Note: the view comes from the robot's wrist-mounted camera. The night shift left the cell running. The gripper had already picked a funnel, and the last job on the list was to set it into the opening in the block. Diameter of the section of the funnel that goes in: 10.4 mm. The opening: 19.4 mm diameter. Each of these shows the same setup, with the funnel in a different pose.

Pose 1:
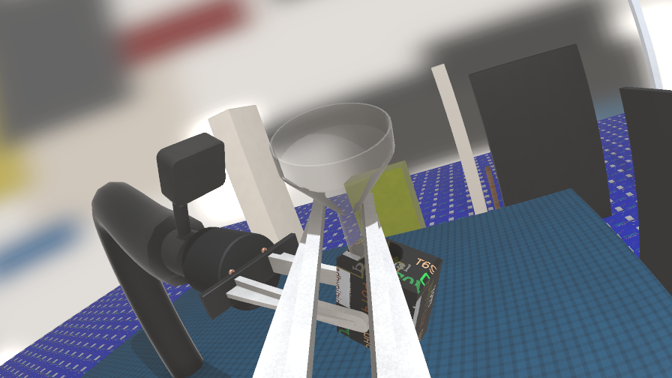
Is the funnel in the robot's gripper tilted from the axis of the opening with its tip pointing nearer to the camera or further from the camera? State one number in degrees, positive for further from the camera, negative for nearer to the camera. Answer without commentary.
11
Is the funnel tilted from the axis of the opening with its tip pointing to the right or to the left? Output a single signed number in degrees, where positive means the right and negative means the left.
10
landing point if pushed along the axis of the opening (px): x=358, y=261

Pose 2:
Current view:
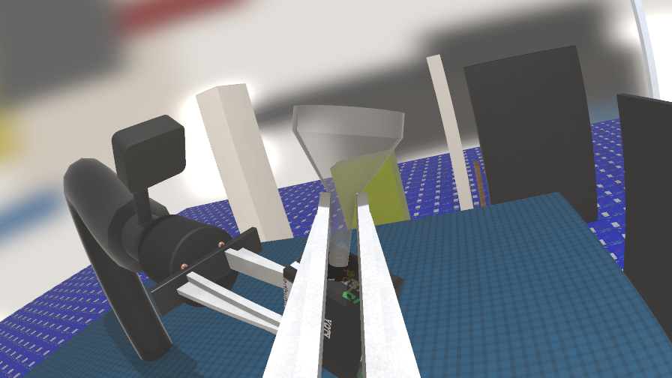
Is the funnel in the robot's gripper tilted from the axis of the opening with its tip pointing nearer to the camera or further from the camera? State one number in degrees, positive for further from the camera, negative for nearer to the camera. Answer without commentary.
-21
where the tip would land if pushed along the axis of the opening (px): x=338, y=266

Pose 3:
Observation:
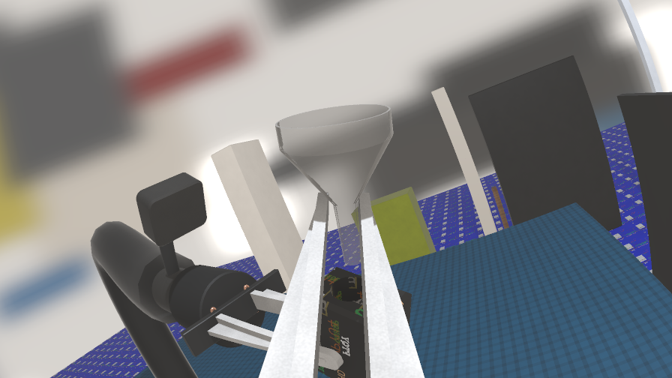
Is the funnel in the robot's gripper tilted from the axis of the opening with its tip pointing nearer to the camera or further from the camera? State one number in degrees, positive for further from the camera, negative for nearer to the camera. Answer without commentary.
-3
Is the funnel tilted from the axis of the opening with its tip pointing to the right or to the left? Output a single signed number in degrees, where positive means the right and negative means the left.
4
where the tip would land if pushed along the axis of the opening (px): x=354, y=291

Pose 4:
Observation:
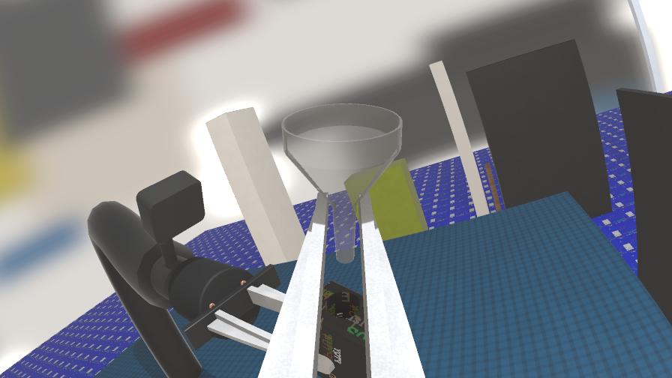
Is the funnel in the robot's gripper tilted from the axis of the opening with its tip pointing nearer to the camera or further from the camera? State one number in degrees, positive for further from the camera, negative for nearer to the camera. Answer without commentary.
0
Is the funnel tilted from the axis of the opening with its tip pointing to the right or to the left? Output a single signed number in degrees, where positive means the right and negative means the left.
0
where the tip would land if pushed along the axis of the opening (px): x=345, y=306
